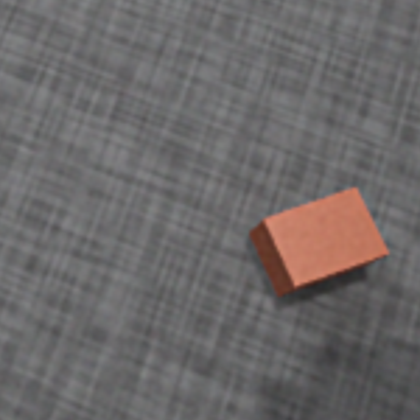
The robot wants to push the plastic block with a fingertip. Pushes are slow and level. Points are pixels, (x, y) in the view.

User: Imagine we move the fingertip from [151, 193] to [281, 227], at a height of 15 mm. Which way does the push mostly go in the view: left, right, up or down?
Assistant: right

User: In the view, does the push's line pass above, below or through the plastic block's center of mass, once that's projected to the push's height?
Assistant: Through it

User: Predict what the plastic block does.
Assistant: It slides along with almost no turn.
